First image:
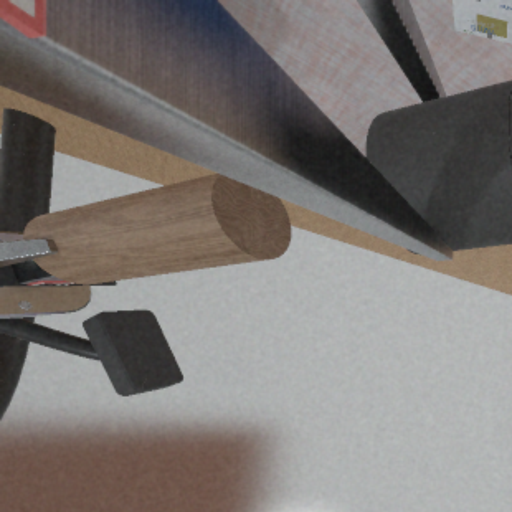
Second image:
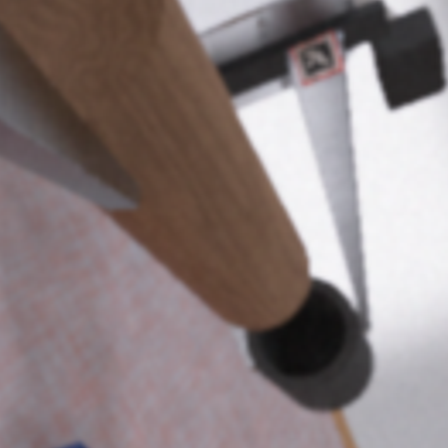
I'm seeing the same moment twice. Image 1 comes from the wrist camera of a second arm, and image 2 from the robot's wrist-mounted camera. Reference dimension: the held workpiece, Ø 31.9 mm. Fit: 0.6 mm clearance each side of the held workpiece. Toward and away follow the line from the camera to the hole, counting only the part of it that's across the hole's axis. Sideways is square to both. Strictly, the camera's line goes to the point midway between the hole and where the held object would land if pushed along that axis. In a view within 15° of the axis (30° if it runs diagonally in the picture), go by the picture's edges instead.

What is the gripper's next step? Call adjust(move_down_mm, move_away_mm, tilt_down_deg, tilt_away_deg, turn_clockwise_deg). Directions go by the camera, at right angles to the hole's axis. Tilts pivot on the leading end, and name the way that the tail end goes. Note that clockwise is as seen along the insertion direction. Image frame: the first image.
adjust(-0.2, 0.0, 0, 0, 0)
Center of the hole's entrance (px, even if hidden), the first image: (409, 188)
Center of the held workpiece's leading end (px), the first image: (255, 216)
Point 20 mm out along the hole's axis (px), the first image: (360, 197)
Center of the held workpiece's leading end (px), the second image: (255, 273)
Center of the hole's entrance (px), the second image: (301, 332)
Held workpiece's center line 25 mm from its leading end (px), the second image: (232, 242)
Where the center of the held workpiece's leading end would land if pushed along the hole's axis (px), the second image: (301, 332)
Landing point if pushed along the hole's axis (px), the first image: (409, 189)

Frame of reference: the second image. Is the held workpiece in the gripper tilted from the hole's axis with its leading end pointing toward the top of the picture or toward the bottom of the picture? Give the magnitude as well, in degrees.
0 degrees

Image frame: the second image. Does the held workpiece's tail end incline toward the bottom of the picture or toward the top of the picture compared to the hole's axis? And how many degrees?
0 degrees

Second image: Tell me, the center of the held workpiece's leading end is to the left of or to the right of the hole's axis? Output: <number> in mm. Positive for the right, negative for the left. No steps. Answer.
0
